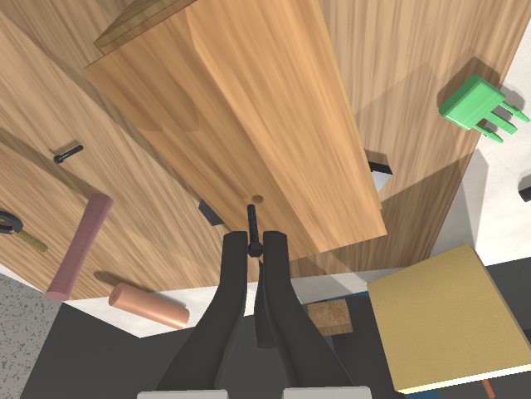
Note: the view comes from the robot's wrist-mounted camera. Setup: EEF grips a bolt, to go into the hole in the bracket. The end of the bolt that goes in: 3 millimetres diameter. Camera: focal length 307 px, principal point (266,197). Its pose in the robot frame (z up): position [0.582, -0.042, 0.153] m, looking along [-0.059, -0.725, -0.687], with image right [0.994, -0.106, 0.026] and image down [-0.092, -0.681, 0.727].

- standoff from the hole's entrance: 1.8 mm
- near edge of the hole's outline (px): (257,195)

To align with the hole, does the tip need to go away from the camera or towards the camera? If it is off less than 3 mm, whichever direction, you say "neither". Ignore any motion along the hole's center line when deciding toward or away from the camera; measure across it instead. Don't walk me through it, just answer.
neither
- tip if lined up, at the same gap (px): (257,203)
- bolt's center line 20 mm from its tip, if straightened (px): (250,253)

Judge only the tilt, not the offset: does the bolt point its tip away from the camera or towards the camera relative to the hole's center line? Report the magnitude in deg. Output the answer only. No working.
away, 6.0°

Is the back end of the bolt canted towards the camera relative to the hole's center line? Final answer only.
yes

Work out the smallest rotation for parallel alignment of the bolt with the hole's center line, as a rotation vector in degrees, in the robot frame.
[5, -5, 0]
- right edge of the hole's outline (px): (263,199)
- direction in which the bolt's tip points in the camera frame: [-0.11, -0.65, 0.75]

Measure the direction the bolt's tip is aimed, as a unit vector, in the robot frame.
[-0.09, -0.09, -0.99]
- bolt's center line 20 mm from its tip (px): (255,249)

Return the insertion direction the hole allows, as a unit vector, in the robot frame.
[0.00, 0.00, -1.00]
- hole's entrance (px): (257,199)
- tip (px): (251,206)

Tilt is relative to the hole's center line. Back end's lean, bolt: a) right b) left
a

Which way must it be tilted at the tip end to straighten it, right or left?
right

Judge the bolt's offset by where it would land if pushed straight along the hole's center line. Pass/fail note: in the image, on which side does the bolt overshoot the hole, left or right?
Left

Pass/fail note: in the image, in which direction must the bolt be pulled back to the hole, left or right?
Right
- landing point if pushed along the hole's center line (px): (251,202)
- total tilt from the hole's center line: 7.4°
